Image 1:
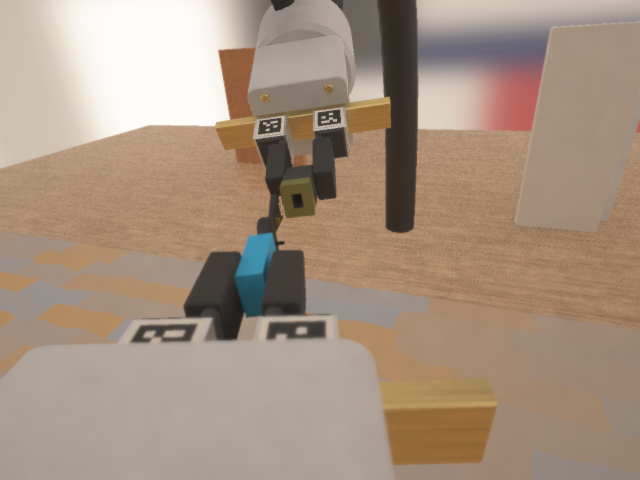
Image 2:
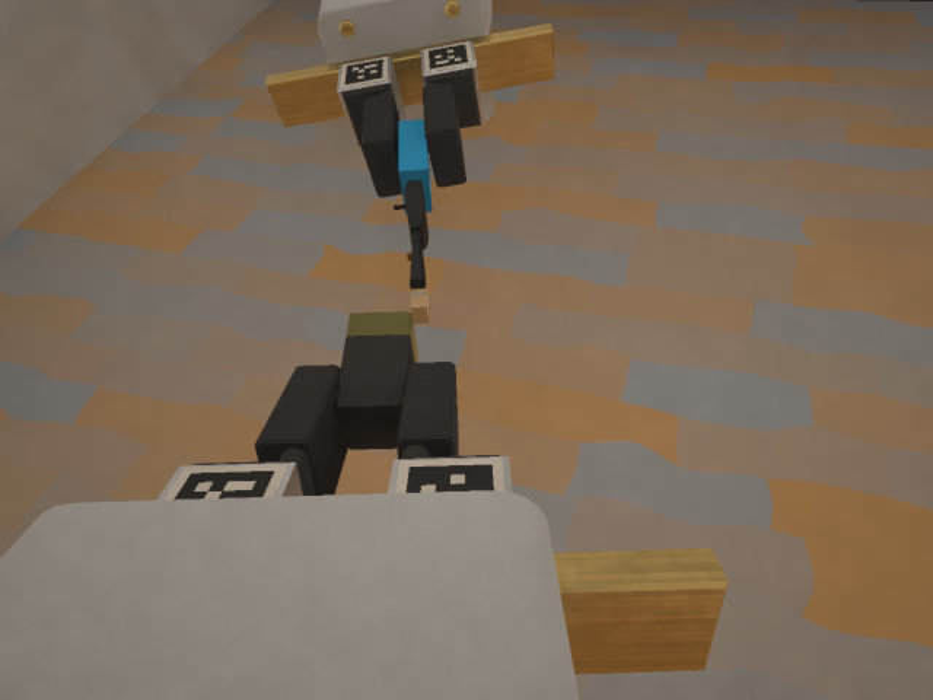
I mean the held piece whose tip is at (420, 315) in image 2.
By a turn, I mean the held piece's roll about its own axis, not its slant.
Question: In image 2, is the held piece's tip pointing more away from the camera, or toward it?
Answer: toward

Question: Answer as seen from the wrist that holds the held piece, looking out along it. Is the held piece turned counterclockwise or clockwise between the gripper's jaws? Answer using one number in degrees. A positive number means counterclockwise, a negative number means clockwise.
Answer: 7
